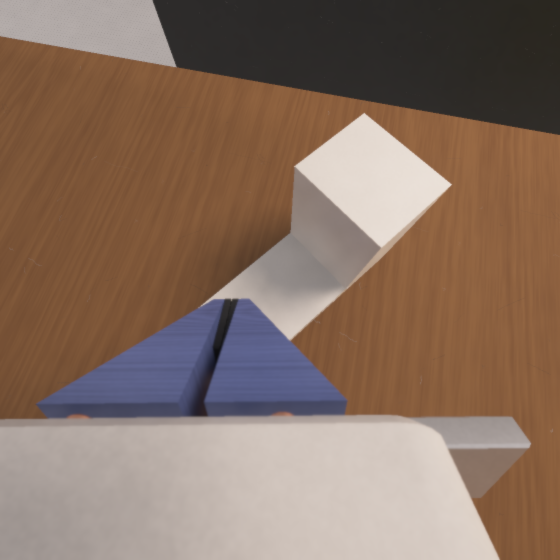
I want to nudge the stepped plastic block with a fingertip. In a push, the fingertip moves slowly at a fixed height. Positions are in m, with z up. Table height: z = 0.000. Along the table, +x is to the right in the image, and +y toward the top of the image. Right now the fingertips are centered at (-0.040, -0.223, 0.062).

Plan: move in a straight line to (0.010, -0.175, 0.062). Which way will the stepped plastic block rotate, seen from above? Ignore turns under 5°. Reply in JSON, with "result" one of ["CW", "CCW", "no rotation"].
{"result": "no rotation"}

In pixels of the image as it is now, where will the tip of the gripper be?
(361, 193)

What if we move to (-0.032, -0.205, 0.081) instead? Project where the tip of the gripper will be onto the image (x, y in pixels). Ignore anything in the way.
(250, 242)

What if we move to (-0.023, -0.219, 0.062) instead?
(281, 299)

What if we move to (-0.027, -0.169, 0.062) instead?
(271, 181)

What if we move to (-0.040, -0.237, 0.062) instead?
(231, 351)

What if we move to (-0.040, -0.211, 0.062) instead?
(235, 277)

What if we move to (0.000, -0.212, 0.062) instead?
(342, 280)

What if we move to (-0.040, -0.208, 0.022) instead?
(248, 296)

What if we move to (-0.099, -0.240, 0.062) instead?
(59, 362)
